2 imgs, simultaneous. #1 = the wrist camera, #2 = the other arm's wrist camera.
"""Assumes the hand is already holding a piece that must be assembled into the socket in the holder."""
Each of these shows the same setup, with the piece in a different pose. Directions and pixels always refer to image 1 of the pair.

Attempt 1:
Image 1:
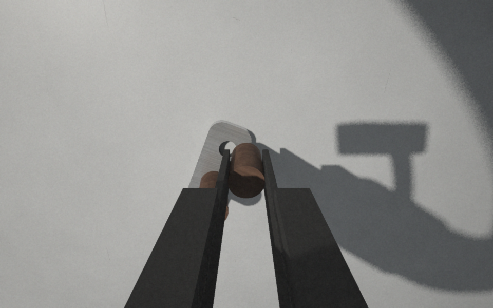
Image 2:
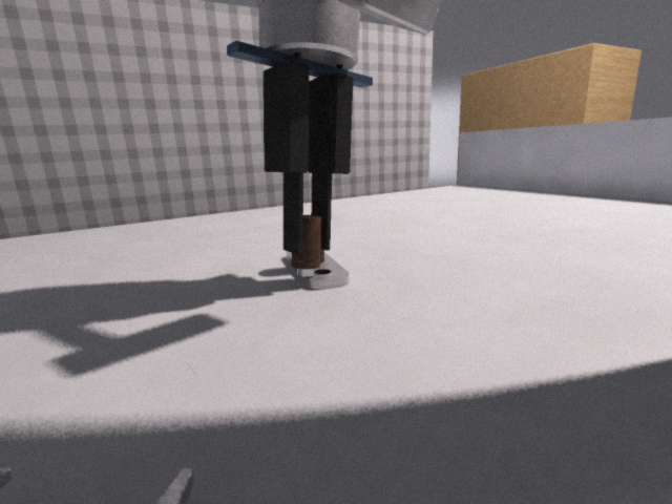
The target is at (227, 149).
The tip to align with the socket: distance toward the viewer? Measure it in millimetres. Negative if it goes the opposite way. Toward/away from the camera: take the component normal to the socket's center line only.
4.5

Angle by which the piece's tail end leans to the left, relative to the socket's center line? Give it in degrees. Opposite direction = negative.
5.5

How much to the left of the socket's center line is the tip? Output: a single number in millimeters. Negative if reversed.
-13.1
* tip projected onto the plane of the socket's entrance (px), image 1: (246, 152)

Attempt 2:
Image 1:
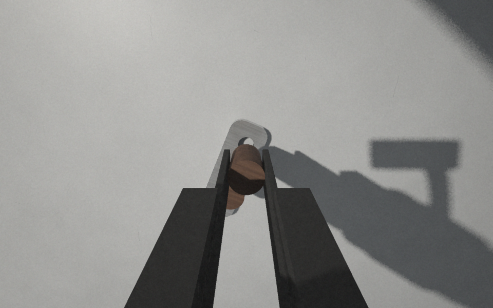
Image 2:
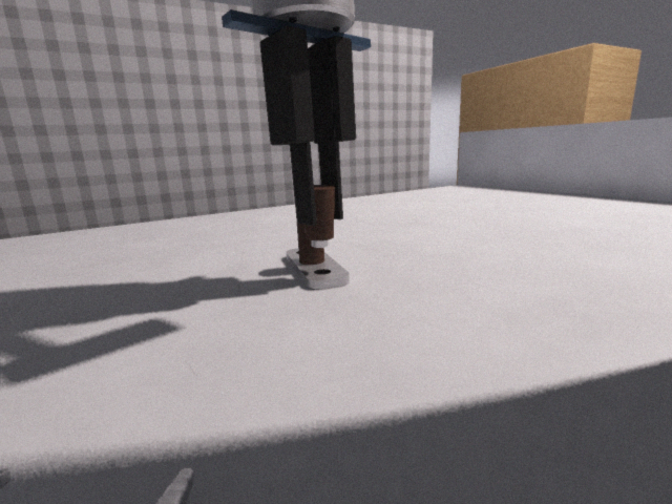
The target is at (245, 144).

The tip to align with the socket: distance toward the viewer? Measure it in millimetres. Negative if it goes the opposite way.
1.6

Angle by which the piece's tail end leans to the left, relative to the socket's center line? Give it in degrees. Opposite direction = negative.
-0.1

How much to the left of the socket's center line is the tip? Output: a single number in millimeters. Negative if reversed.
-0.2
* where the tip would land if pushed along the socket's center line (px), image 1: (246, 146)

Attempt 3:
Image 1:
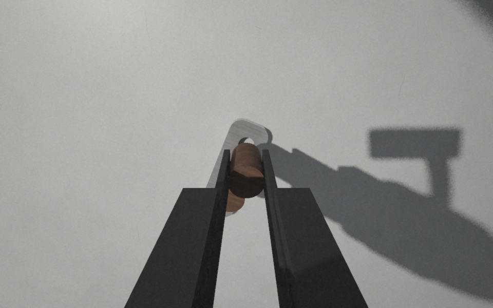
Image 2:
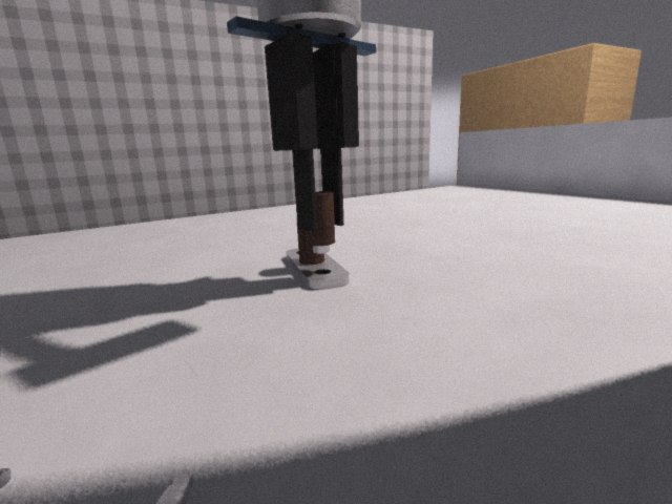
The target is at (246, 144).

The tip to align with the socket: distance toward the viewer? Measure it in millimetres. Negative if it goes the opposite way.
0.0

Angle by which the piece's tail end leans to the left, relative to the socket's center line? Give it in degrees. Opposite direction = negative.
0.0

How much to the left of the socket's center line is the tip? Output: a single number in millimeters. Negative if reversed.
0.0
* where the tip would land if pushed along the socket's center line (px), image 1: (246, 144)

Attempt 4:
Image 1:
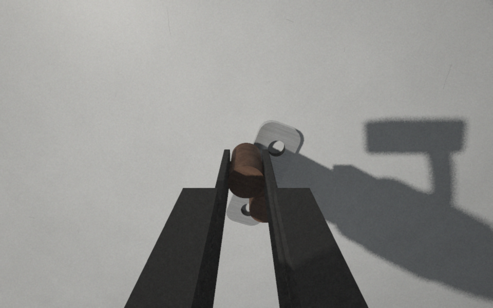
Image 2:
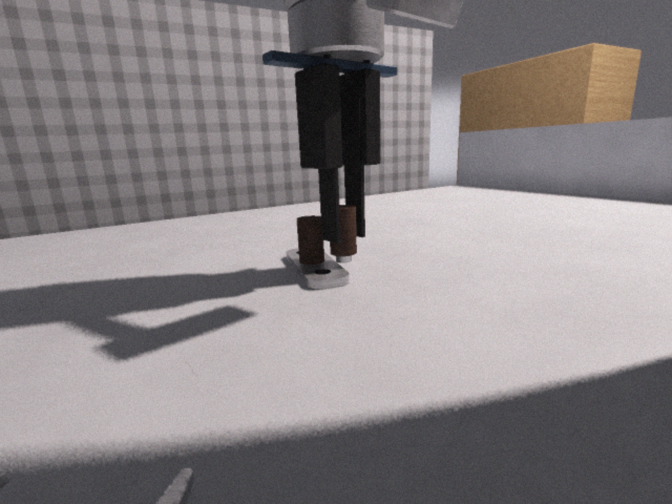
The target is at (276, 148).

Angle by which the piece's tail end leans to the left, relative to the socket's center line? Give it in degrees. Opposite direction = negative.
0.0

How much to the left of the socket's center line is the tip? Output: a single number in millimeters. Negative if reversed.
22.6
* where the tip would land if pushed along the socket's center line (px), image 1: (246, 151)

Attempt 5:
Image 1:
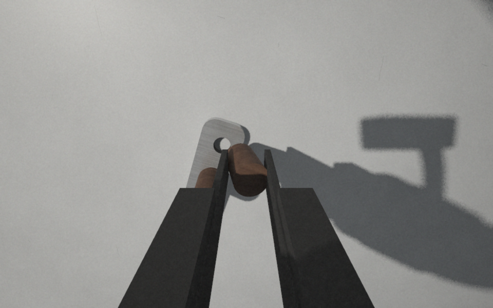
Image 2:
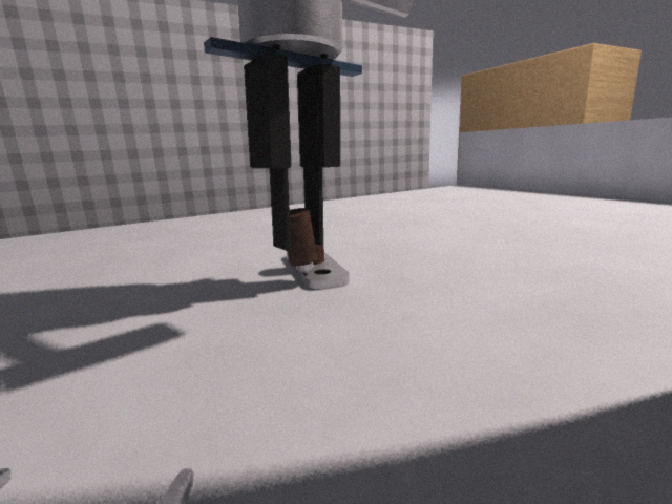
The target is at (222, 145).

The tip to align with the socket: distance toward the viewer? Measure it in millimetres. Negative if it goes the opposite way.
4.1

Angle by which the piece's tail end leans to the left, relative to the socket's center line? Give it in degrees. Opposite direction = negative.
-8.9

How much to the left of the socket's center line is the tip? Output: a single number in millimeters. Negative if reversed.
-12.4
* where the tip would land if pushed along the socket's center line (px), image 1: (238, 151)
